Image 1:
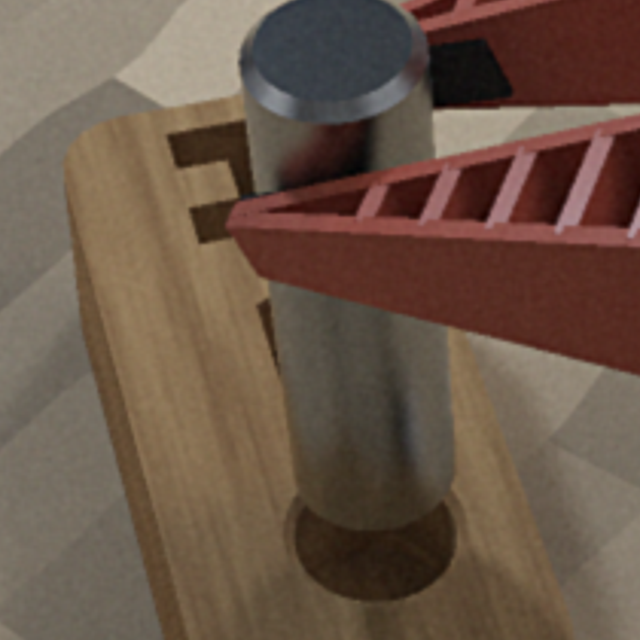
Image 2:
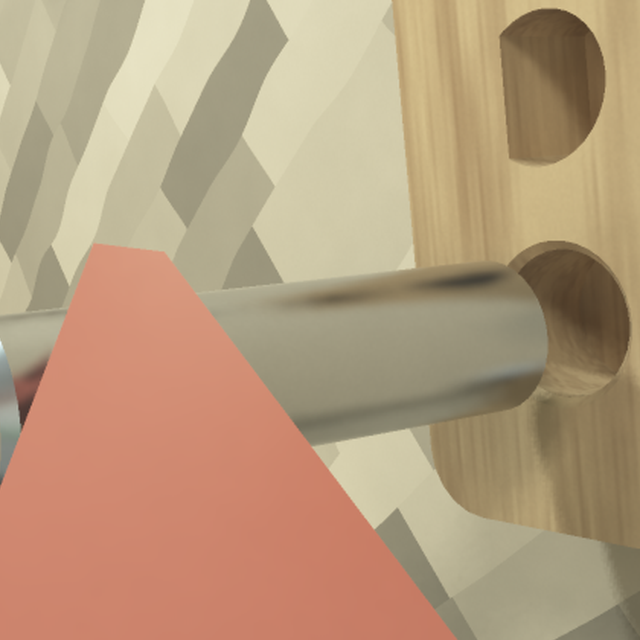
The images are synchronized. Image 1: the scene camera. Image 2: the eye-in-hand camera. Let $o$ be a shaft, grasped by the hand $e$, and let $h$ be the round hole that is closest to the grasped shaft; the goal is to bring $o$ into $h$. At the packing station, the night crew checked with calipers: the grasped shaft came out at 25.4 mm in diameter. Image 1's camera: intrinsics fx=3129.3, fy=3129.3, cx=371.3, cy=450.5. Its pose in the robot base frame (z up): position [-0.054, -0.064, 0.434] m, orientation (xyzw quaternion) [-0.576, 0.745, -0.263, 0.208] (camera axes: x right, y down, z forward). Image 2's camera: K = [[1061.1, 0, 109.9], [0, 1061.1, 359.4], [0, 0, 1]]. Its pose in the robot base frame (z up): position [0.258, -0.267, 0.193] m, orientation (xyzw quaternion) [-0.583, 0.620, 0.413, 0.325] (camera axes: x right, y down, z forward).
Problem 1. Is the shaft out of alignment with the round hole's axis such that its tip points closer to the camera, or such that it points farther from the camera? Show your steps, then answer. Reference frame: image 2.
If it were straight, the shaft would be seen about 43° from end-on
It's seen about 47° from end-on
Its rear end leans 47 - 43 = 4° farther from the camera, so its tip points closer to the camera
Answer: Closer
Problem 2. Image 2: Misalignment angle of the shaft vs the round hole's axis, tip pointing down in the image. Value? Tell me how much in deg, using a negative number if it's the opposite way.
+1
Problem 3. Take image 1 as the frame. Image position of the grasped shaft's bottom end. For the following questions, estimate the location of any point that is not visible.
[375, 473]
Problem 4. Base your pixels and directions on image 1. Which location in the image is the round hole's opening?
[375, 530]
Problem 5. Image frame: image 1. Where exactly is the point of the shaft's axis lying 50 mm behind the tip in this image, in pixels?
[353, 256]
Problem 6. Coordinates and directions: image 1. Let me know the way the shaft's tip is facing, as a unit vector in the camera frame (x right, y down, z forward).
[0.06, 0.63, 0.78]
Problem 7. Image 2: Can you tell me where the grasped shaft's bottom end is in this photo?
[497, 334]
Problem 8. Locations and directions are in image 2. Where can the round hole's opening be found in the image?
[556, 324]
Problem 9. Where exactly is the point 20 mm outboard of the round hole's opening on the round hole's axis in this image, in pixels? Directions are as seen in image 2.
[472, 339]
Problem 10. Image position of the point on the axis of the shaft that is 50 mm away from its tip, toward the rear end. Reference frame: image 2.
[242, 373]
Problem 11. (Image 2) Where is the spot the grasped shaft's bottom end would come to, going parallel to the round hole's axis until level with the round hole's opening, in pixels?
[556, 324]
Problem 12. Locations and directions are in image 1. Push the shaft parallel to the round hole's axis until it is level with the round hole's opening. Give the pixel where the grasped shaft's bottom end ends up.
[375, 530]
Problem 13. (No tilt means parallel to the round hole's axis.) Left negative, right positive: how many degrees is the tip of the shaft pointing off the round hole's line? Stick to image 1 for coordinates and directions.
3°
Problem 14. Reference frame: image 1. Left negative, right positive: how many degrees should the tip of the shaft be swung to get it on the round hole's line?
-3°
